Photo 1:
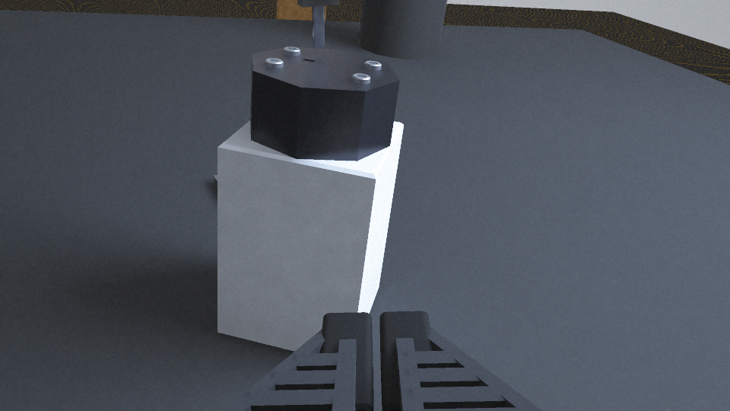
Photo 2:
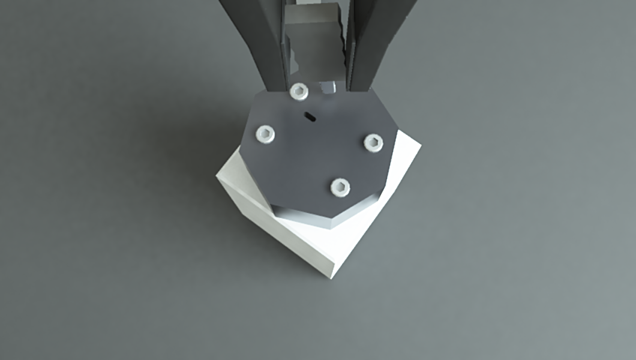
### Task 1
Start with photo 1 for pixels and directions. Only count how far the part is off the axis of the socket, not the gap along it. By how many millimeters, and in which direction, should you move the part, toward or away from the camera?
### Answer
8.3 mm toward the camera

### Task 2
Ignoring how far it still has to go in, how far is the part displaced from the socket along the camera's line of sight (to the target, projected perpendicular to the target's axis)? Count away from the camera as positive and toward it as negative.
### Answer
+8.3 mm

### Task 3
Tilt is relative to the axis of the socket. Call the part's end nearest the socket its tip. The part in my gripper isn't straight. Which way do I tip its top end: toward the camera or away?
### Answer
Away from the camera.

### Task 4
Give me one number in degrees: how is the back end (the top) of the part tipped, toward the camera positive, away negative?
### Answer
+3°

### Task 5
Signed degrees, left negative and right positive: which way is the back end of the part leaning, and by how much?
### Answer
-5°

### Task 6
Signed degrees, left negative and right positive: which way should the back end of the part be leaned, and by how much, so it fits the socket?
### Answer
+5°

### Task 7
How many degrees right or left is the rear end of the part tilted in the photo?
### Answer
5° left.

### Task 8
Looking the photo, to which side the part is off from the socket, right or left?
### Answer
Right

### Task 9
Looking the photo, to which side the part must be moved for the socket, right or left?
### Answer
Left

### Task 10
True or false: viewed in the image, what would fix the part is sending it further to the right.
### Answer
False
